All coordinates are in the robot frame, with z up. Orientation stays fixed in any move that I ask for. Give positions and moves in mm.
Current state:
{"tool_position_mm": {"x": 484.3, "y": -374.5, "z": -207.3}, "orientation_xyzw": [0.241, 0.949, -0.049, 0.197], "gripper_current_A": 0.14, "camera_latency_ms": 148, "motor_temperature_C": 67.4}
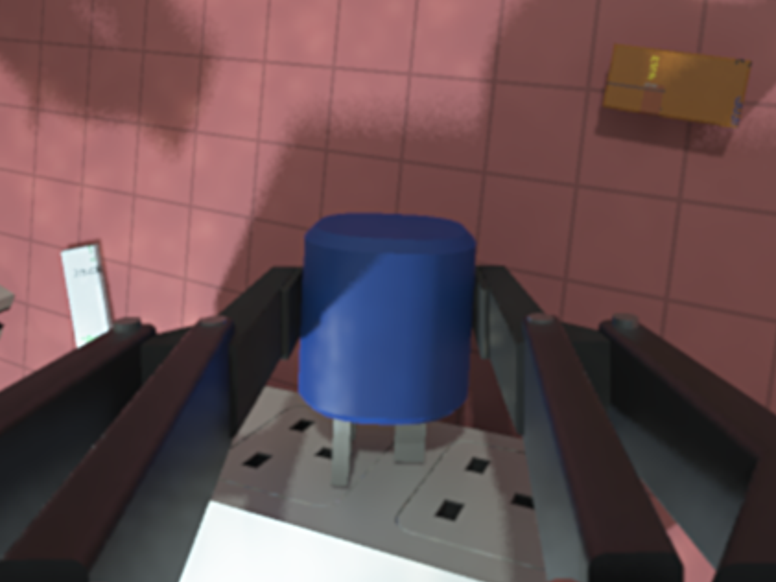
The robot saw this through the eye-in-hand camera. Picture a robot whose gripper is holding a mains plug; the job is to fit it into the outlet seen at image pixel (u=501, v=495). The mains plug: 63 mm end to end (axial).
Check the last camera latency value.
148 ms
